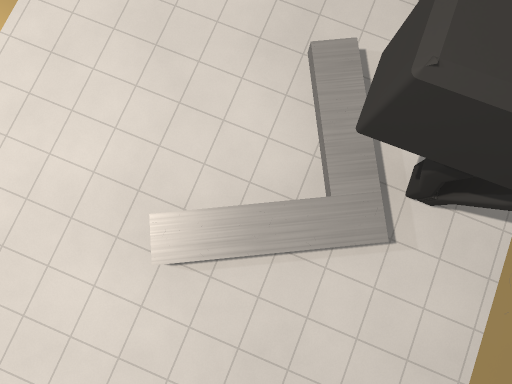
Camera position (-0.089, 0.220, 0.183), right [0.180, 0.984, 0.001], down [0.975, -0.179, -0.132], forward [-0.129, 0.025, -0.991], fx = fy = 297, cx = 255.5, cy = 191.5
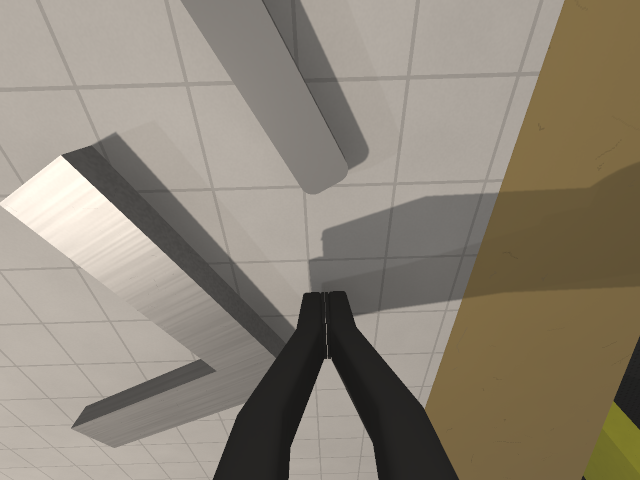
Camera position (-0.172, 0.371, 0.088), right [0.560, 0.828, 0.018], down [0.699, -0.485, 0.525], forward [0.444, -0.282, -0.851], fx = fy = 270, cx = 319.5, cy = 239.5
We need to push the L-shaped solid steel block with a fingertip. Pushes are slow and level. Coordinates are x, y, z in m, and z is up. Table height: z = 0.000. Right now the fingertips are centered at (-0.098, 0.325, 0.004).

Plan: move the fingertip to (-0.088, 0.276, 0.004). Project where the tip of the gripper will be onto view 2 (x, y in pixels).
(254, 362)

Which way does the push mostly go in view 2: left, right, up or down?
left

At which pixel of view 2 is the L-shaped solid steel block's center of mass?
(177, 356)

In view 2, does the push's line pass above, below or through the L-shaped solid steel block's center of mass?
Below it

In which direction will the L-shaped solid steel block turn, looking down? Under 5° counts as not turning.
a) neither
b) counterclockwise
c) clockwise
c

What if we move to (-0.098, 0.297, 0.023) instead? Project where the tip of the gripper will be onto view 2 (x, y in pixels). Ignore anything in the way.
(268, 372)

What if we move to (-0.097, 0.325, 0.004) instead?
(326, 311)

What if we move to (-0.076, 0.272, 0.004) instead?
(263, 376)
